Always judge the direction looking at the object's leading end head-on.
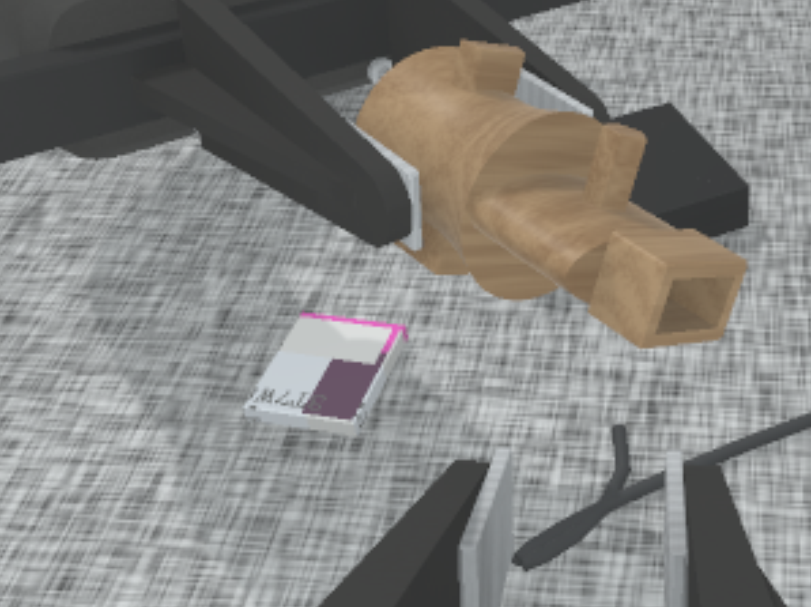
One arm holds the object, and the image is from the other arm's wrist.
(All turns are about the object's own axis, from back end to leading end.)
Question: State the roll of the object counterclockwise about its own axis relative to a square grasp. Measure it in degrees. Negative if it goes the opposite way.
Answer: -19
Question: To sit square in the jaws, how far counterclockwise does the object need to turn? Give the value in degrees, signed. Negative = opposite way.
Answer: 19
